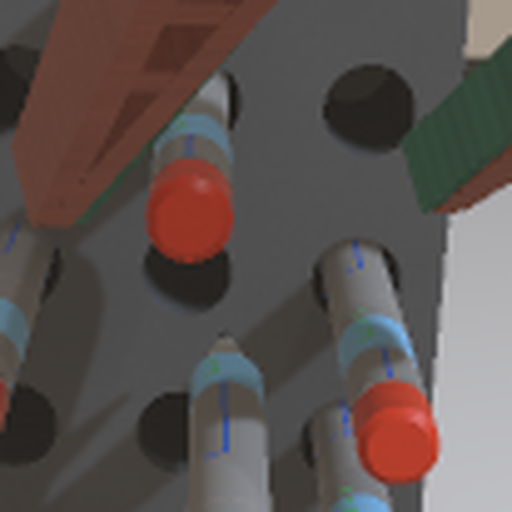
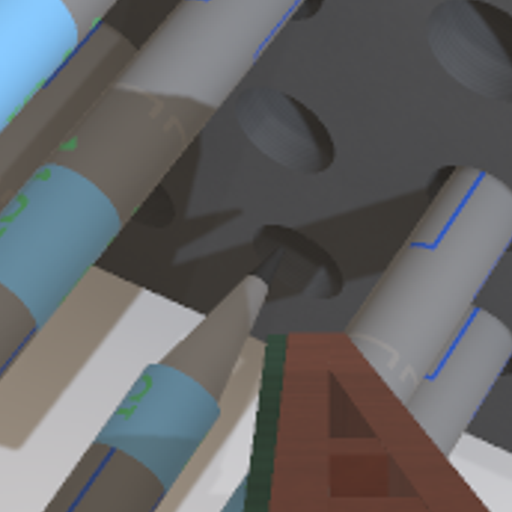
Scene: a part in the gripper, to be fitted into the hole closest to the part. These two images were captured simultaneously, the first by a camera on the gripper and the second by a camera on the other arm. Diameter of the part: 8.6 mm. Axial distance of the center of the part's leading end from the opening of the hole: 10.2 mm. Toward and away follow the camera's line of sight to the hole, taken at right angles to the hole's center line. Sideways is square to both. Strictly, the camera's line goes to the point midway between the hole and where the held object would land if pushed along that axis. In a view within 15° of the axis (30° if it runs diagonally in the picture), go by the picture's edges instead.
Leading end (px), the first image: x=225, y=333
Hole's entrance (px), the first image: x=186, y=272
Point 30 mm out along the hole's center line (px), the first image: x=183, y=338
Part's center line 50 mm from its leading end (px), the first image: x=228, y=489
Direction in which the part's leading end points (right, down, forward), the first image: [-0.01, -0.41, 0.91]
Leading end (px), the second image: x=281, y=249
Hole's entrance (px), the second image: x=284, y=130
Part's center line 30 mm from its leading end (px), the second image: x=119, y=482
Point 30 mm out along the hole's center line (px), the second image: x=122, y=342
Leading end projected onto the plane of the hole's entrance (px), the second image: x=331, y=180
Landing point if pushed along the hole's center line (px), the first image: x=224, y=311

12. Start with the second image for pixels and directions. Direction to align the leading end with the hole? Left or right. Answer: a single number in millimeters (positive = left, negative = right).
7.0

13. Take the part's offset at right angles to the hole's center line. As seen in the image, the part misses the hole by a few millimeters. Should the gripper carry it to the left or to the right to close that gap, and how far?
To the left, 7.0 mm

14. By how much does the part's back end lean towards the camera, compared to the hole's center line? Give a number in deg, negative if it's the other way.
-2

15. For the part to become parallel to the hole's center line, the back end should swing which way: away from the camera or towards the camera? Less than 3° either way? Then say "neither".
neither

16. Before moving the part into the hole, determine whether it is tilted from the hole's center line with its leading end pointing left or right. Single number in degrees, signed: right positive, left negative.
-1

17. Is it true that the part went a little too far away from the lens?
Yes

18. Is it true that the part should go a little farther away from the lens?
No
